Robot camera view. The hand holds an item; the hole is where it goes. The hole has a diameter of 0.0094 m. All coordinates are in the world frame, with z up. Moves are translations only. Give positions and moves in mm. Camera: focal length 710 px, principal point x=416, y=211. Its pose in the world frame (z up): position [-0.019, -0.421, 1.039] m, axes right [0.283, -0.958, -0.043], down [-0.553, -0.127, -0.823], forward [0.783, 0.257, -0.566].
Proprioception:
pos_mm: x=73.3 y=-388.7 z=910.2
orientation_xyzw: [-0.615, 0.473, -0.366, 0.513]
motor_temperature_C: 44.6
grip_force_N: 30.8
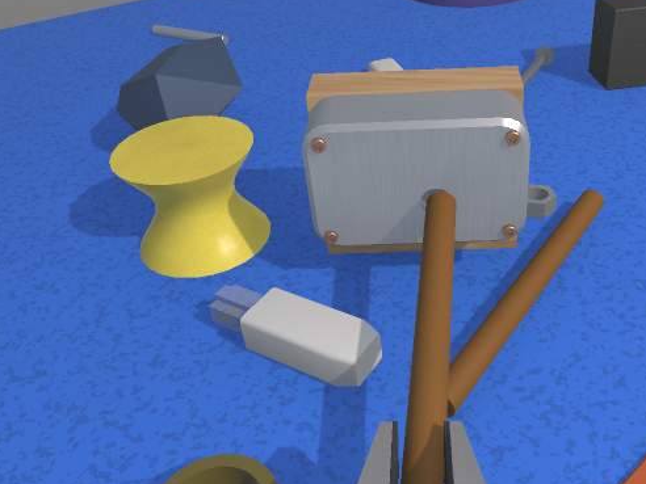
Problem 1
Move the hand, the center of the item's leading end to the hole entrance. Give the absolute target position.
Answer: x=75.7 y=-386.4 z=908.8

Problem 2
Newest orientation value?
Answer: [-0.615, 0.473, -0.366, 0.513]
